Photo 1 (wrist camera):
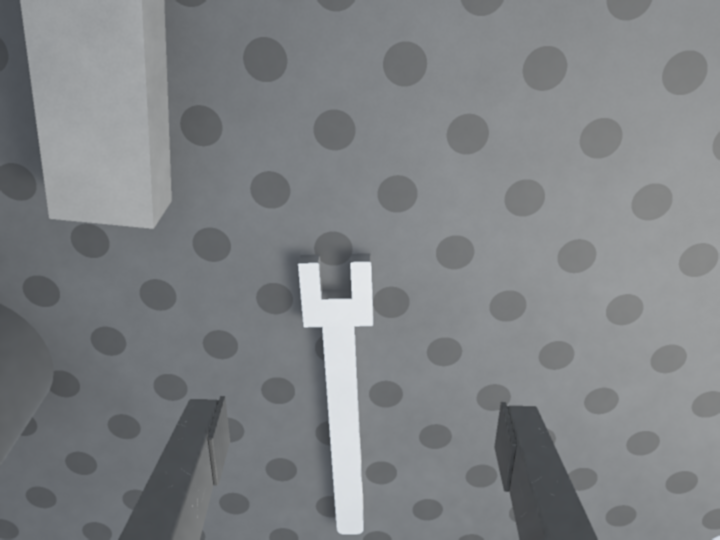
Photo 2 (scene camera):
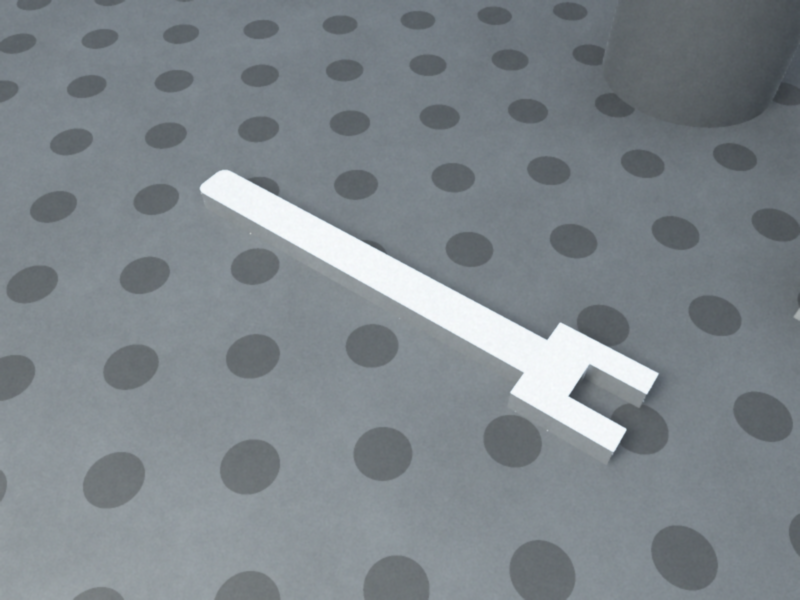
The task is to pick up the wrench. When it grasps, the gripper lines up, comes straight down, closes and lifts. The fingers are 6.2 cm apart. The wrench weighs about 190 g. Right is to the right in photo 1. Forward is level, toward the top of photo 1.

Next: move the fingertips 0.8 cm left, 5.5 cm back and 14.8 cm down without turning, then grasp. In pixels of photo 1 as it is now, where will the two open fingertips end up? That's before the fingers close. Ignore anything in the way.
[281, 293] and [416, 296]

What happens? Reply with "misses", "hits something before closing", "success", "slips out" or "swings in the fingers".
success
